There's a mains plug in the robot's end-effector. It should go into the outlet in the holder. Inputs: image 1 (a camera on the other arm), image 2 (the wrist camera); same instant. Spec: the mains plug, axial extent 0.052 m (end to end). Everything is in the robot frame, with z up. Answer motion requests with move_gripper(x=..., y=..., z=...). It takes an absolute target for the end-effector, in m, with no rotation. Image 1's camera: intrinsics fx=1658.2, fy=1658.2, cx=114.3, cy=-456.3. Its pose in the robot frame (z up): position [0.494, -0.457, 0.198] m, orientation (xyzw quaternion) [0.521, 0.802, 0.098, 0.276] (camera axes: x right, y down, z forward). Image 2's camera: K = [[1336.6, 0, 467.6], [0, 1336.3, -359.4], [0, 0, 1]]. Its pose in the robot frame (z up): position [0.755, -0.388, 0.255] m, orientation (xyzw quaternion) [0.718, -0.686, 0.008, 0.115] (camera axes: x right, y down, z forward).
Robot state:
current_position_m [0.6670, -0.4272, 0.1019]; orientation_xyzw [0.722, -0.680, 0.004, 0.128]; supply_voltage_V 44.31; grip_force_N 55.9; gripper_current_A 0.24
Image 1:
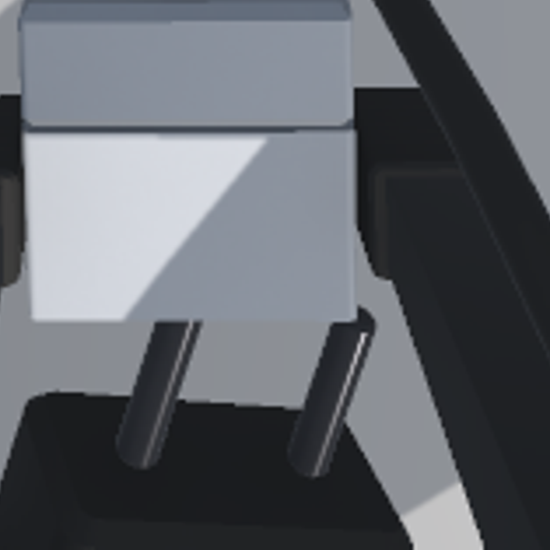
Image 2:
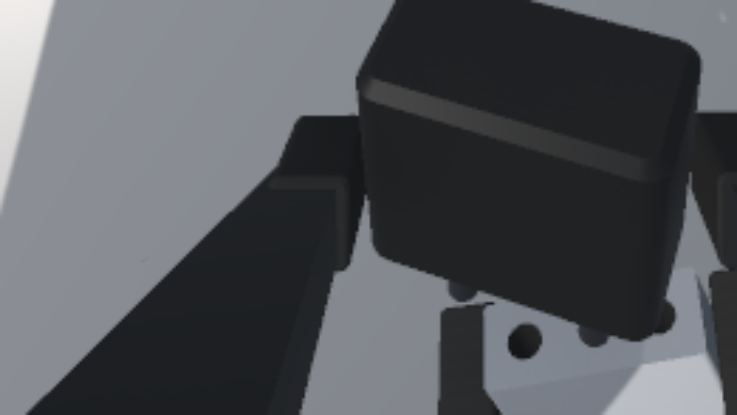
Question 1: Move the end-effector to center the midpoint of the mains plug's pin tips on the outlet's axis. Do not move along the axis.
move_gripper(x=0.6688, y=-0.4339, z=0.1062)
